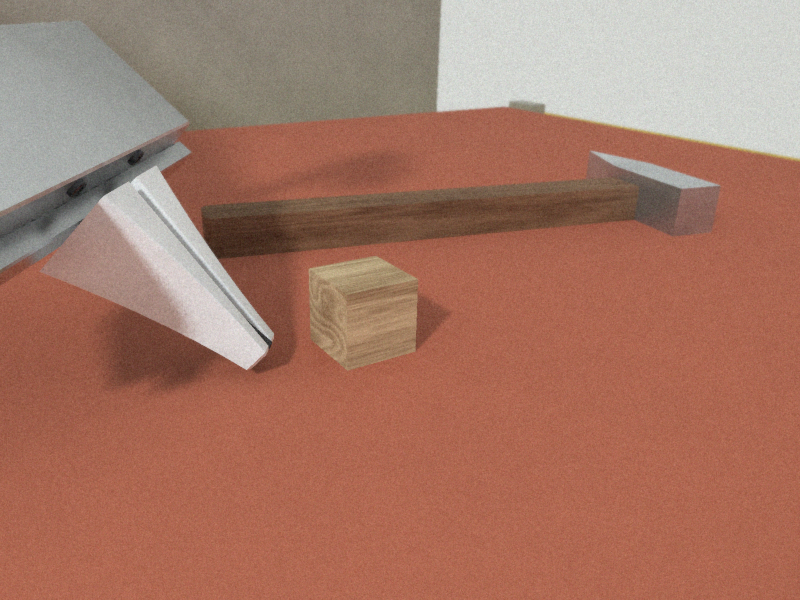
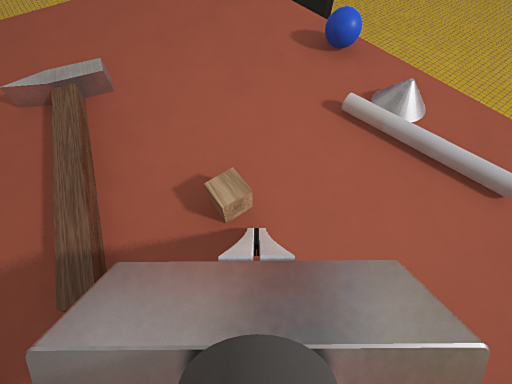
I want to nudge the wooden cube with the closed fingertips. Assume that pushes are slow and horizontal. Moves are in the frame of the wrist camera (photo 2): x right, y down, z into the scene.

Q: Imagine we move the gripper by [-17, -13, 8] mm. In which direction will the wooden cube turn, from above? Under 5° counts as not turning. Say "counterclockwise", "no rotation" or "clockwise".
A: clockwise

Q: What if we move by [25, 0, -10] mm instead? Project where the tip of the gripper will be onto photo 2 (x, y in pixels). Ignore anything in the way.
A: [296, 235]

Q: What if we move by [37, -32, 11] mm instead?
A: [308, 185]

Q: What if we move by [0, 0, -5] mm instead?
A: [256, 234]

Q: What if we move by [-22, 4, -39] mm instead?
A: [213, 252]

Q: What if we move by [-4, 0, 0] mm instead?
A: [250, 233]
